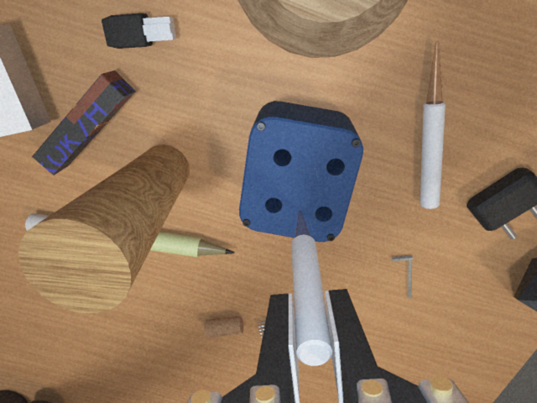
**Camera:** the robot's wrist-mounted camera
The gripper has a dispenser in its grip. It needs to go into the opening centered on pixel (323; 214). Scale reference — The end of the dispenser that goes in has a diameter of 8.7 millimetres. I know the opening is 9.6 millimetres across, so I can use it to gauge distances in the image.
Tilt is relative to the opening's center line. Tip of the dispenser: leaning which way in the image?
Left
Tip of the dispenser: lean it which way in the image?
Right
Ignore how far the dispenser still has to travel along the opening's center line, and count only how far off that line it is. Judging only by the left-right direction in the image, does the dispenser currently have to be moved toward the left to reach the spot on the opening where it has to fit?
No
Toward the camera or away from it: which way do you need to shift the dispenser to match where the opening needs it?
Away
